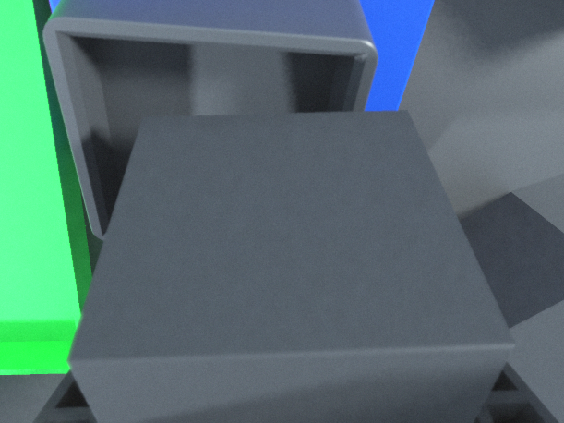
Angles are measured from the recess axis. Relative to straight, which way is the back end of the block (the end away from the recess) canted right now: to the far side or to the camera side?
Camera side
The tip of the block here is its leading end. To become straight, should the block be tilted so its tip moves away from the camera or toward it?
It should be tilted so its tip moves toward the camera.
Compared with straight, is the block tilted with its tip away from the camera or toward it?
It's tilted with its tip away from the camera.
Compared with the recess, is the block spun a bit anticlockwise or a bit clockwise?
anticlockwise
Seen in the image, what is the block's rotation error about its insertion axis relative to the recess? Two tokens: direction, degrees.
anticlockwise 6
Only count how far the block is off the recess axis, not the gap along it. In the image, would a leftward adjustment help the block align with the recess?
Yes
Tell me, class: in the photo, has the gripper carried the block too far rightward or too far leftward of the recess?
It has carried it too far rightward.
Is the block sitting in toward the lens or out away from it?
out
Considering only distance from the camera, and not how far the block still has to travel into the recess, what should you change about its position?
Move it closer to the camera
